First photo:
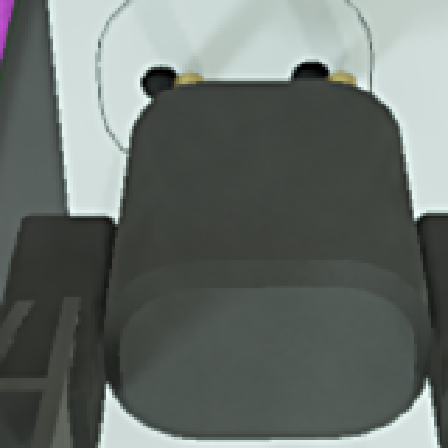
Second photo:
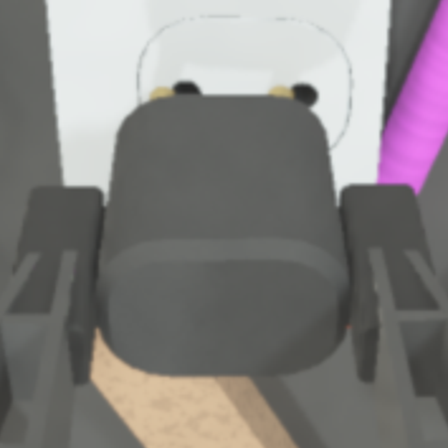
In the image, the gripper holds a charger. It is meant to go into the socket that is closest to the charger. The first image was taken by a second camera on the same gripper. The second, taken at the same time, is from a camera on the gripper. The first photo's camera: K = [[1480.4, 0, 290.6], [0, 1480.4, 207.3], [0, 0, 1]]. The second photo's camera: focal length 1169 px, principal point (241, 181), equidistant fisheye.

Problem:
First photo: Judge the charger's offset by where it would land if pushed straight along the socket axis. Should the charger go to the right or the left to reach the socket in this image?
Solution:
The left

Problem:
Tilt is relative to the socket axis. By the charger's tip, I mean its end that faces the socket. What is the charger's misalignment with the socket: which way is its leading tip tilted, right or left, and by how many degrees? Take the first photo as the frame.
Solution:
Right, 3 degrees

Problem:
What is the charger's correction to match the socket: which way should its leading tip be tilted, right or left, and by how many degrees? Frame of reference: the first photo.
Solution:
Left, 3 degrees
